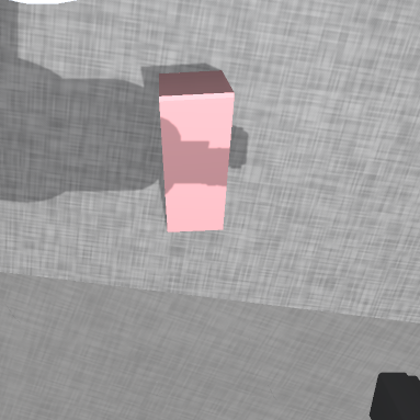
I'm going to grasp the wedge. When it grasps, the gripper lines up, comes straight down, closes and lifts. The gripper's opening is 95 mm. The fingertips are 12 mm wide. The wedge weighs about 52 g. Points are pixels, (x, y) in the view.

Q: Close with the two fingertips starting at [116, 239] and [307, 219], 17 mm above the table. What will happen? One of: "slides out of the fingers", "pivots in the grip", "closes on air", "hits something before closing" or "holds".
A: closes on air
